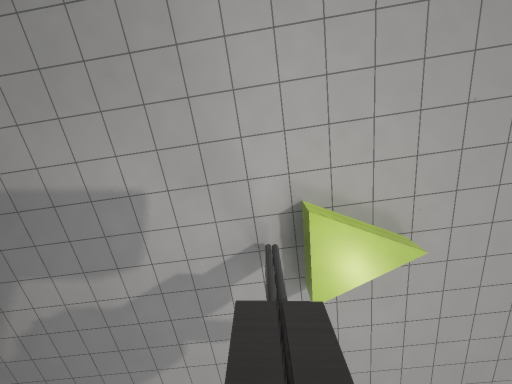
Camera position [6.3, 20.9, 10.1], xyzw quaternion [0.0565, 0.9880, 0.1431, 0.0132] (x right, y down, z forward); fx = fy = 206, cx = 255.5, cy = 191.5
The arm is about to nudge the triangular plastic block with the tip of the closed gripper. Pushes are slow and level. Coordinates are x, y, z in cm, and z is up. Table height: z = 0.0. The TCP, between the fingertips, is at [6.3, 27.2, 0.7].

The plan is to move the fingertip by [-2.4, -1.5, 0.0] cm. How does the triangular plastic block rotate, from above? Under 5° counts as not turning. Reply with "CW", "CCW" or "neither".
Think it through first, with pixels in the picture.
The push goes from [271, 256] to [316, 225].
In the picture, it goes mostly right.
The center of mass is at [343, 250].
The push's line passes above the center of mass.
Pushing right, above the center of mass, turns it clockwise.
Answer: CW

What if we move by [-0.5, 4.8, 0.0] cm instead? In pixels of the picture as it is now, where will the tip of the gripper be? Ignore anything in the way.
[286, 325]
